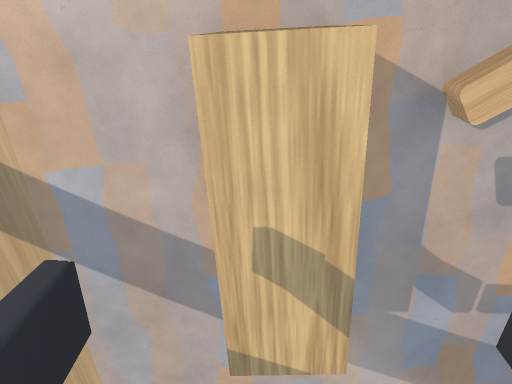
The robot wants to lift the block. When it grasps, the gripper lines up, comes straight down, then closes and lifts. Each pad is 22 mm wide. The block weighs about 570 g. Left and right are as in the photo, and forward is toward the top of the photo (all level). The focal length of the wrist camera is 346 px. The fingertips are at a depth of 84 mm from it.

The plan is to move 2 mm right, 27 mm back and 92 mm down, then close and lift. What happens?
It's held firmly, and lifts cleanly.
